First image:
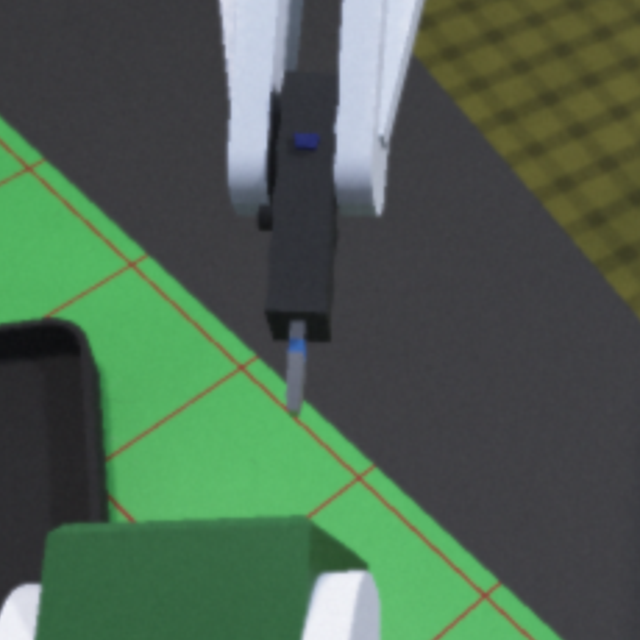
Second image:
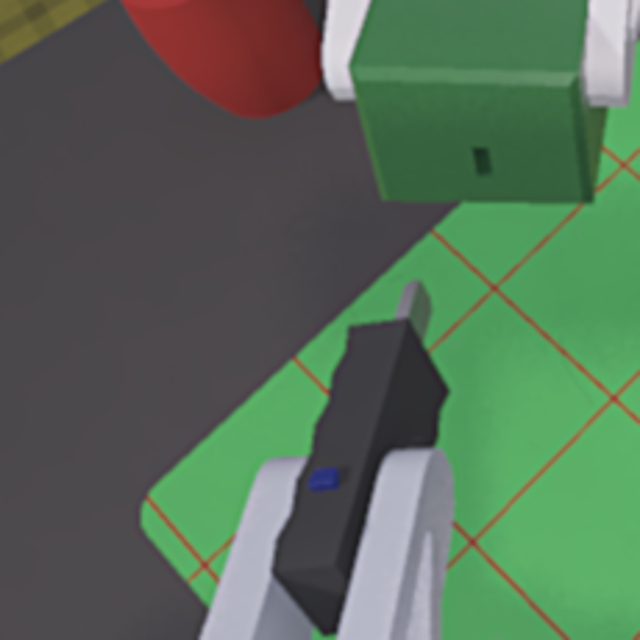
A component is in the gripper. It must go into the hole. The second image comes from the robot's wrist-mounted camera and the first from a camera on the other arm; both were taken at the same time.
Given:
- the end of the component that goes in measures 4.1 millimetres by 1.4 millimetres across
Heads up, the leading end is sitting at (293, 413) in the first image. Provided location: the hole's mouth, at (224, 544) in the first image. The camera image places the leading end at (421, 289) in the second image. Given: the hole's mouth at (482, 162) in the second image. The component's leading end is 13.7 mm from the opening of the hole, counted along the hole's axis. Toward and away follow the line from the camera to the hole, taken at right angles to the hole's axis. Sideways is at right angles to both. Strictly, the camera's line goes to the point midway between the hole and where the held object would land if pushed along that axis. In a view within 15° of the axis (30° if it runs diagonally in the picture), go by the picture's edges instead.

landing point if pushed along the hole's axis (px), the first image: (283, 551)

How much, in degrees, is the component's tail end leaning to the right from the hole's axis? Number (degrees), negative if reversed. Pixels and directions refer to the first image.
0

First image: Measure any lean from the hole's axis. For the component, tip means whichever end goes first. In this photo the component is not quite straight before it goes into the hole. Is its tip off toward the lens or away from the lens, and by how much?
Away from the lens, 3°

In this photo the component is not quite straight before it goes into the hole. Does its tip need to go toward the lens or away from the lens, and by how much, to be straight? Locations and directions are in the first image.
Toward the lens, 3°
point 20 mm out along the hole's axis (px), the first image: (241, 341)

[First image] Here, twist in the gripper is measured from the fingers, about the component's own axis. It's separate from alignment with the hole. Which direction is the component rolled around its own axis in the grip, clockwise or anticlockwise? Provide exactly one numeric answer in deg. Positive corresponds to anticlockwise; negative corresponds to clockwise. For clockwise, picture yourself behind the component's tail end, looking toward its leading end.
7

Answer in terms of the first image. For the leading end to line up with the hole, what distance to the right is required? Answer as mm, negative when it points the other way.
-5

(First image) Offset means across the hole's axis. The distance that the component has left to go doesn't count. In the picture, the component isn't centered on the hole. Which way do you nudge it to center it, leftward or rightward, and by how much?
Leftward, 5 mm

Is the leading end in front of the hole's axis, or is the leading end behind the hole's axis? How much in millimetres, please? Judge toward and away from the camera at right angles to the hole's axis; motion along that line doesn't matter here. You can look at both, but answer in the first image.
3 mm behind

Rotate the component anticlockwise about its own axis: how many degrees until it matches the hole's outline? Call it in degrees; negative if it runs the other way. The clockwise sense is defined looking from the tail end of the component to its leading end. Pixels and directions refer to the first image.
-13
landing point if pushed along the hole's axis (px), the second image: (446, 188)
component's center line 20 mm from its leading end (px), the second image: (372, 454)
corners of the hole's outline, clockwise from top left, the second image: (471, 147), (488, 148), (493, 177), (477, 177)
